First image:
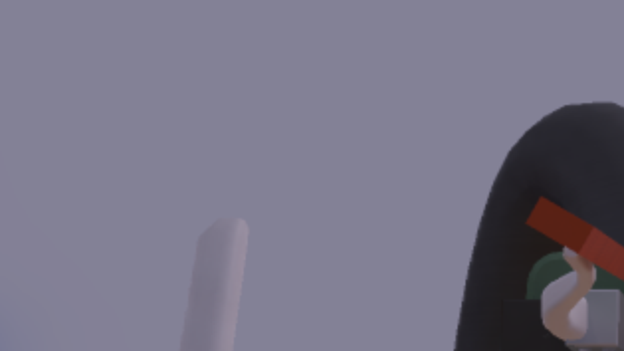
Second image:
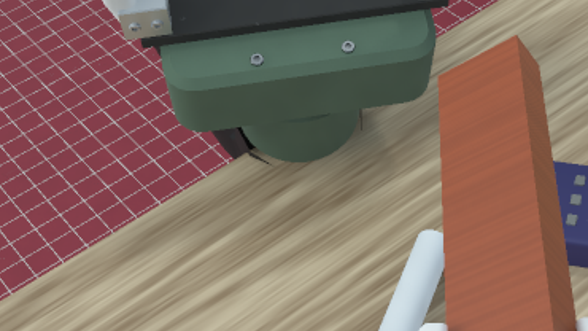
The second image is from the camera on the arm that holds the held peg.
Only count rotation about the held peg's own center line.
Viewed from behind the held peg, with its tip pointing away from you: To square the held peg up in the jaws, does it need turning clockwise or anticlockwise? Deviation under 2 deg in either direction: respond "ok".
clockwise

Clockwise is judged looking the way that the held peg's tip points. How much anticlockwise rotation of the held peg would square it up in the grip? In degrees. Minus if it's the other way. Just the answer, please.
-30
